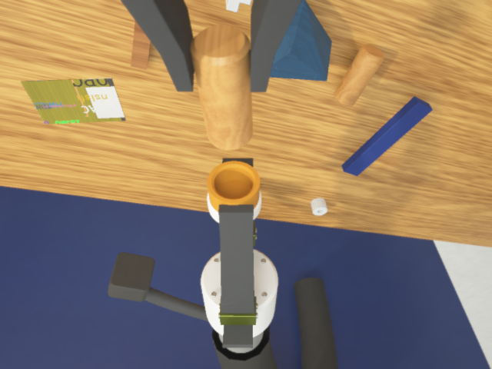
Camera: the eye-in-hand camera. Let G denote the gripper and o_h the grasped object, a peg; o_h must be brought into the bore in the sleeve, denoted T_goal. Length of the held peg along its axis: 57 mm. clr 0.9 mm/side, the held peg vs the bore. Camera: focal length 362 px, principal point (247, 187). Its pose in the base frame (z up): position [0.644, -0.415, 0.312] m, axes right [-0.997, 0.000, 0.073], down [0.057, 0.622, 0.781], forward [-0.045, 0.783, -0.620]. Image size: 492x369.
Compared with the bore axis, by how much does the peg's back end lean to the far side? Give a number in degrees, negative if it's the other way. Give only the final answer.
-5

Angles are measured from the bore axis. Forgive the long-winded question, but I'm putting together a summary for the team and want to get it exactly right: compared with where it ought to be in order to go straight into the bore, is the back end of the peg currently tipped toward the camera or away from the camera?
Toward

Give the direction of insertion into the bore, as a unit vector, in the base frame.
[0.00, 1.00, -0.03]

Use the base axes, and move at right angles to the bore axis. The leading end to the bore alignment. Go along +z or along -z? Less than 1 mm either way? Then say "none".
-z

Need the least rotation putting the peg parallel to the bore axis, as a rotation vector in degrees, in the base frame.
[5, 0, -2]

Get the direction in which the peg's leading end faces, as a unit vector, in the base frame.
[-0.04, 0.99, -0.12]

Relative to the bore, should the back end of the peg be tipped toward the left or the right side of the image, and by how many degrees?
Toward the right side, 2 degrees

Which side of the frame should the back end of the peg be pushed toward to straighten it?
Right

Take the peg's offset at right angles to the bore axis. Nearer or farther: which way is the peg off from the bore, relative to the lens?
Nearer

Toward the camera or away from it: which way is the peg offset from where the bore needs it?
Toward
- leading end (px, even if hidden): (230, 134)
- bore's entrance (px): (233, 181)
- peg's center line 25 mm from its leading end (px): (226, 100)
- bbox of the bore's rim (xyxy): [213, 166, 253, 197]
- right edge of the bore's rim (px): (253, 180)
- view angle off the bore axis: 38 degrees
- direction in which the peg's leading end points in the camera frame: [0.03, 0.52, 0.85]
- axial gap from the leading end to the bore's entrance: 49.3 mm
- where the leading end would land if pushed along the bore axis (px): (233, 189)
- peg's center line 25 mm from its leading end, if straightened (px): (228, 96)
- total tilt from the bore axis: 6 degrees
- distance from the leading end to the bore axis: 6.7 mm
